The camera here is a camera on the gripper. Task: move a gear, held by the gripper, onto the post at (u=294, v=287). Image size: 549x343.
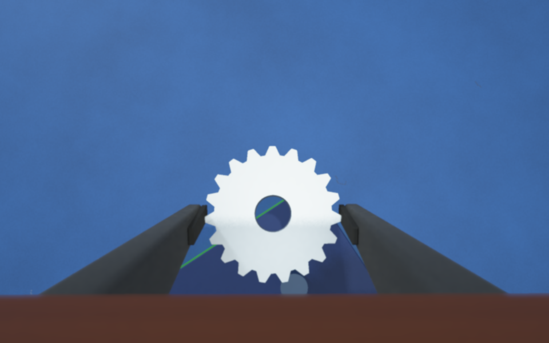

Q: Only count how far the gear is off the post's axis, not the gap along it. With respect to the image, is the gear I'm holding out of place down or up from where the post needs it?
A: up
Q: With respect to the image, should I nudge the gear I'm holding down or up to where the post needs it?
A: down
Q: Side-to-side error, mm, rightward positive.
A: -7.2 mm
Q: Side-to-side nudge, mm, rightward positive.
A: 7.2 mm
